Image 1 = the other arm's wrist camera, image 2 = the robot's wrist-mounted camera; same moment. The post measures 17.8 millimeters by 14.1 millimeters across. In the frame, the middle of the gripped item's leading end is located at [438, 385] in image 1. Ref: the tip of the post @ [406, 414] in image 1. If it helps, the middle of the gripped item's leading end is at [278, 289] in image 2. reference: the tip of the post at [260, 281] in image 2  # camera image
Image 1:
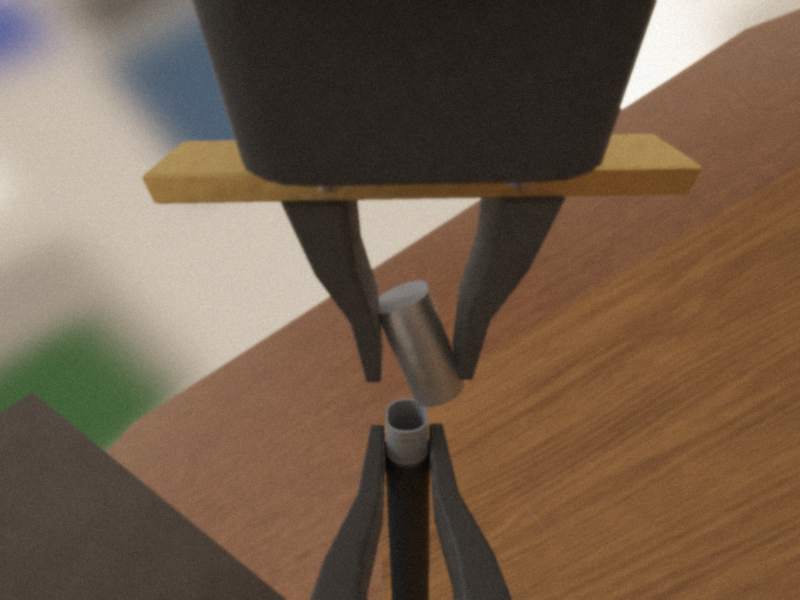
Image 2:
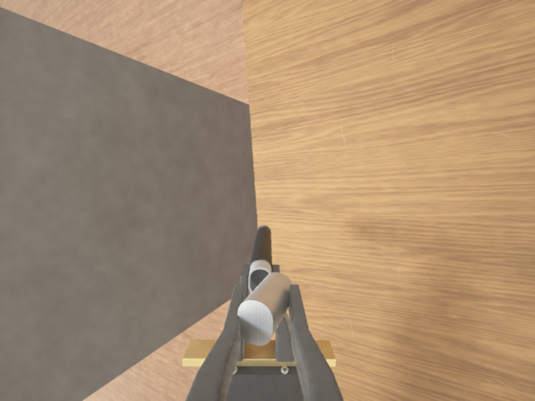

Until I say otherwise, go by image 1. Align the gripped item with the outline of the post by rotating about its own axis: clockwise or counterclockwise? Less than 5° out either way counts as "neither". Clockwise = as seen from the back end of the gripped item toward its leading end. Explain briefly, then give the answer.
Across its leading end, its midline runs from [414, 393] to [463, 377]
Matched to the post, that would run from [414, 393] to [463, 377]
So it's rolled about 0°
=> neither
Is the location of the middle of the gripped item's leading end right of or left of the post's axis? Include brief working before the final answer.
Leading end at [438, 385], post at [406, 414]
Gap along the axis ≈ 10.8 mm
Pushed straight on, it lands at [438, 413]
Its miss has a component of 31.6 px right
Scale that way ≈ 2.97 px/mm
Offset = 31.6 / 2.97 = 10.6 mm
=> Right
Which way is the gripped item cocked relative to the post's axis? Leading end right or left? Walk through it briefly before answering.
Leading end at [438, 385]
30 mm back along its center line: [405, 306]
If it were straight, that would be at [439, 300]
The difference has a component of 34.3 px left
At about 3.34 px/mm, that's 34.3 / 3.34 = 10.3 mm
Its back end leans asin(10.3 / 30) = 20° that way, so its leading end points right
=> Right
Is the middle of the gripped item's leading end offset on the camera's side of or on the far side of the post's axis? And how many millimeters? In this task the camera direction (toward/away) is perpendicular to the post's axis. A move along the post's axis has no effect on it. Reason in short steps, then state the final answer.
Image 1: leading end at [438, 385], post at [406, 414]
Image 2: leading end at [278, 289], post at [260, 281]
Let g be the gap along the axis, d the offset away from image 1's camera, and s the offset to the right in image 1
s ≈ 10.7 mm
In image 1 it looks 8.7 mm out along the axis: 0.79 g + 0.62 d - 0.03 s = 8.7
In image 2 it looks 3.5 mm out along the axis: 0.41 g - 0.91 d - 0.01 s = 3.5
Solving: g = 10.7 mm, d = 0.9 mm
=> Far side, 0.9 mm
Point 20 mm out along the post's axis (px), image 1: [405, 362]
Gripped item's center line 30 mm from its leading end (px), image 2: [257, 318]
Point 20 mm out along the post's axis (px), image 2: [258, 298]
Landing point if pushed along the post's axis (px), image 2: [277, 281]
